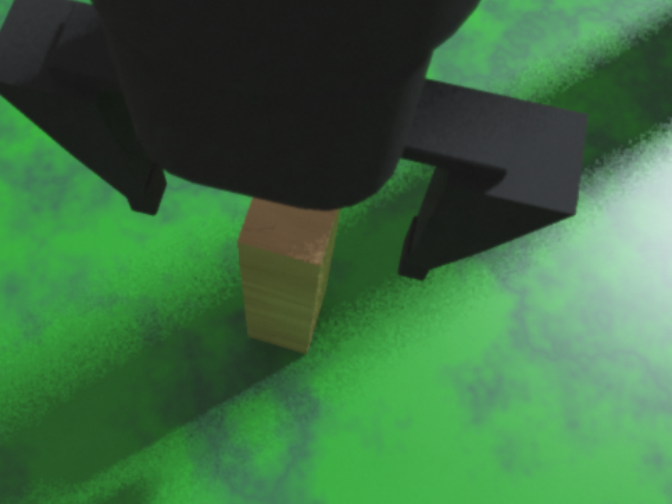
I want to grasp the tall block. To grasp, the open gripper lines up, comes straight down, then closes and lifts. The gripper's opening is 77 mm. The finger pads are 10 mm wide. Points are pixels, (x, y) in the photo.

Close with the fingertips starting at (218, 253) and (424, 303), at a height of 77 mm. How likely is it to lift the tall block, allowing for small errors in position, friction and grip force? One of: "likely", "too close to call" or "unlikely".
likely
